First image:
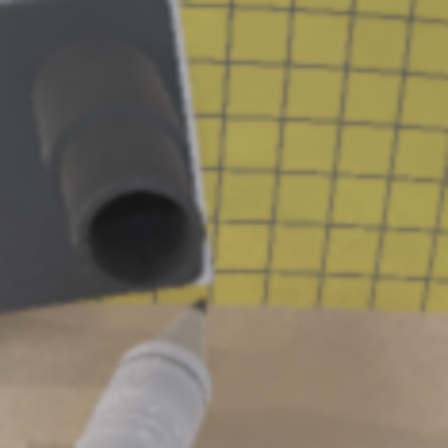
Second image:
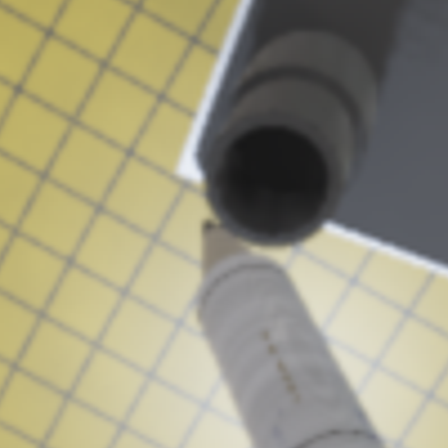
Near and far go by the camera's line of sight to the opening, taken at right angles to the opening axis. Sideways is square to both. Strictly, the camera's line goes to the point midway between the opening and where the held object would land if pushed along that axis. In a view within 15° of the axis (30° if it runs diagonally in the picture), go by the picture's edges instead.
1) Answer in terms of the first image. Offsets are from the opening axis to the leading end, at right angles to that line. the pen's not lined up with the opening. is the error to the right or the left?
to the right

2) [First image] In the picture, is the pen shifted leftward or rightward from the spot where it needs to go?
It's shifted rightward.

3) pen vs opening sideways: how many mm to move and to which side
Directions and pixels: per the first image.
5 mm, left

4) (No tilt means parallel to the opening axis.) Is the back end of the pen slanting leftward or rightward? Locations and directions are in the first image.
It slants leftward.
